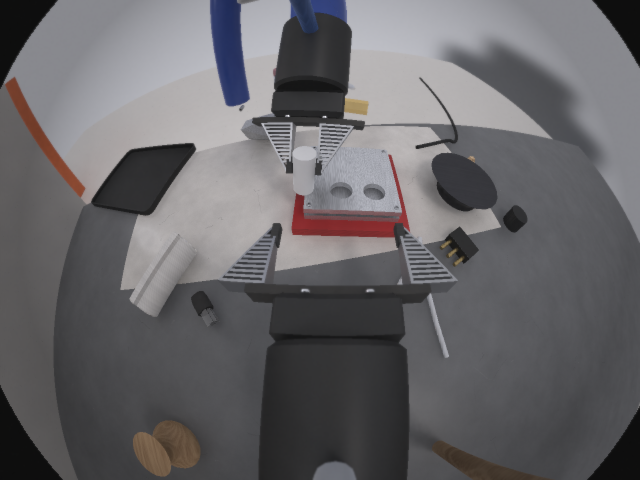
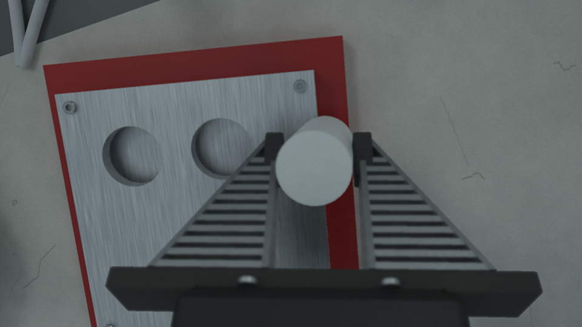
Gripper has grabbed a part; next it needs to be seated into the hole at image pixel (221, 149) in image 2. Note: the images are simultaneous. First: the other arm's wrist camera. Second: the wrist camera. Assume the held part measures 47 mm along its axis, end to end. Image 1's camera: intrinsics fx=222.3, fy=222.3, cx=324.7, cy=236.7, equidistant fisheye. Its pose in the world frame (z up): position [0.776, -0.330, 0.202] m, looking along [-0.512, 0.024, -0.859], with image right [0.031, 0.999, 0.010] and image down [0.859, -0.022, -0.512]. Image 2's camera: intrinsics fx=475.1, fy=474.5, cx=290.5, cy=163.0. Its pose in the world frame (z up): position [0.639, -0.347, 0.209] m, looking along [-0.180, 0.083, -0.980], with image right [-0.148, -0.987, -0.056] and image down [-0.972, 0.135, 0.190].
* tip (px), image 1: [303, 187]
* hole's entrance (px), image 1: [341, 190]
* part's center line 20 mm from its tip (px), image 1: [303, 174]
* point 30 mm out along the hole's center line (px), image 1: [343, 169]
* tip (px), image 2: [324, 144]
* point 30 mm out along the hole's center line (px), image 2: [203, 164]
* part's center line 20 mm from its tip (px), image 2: [320, 153]
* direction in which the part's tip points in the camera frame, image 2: [0.14, -0.18, 0.97]
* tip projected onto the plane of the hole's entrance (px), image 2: [324, 144]
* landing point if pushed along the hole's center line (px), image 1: [303, 188]
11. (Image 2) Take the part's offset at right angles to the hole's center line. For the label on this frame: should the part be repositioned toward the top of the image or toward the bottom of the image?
Bottom
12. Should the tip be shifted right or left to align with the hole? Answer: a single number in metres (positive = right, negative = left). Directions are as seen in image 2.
-0.0398
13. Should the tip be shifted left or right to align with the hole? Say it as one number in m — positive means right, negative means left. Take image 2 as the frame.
-0.0398
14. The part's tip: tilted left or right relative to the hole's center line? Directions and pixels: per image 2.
right
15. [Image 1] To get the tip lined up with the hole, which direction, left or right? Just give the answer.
right
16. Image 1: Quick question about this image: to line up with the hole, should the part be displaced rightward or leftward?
It should be displaced rightward.
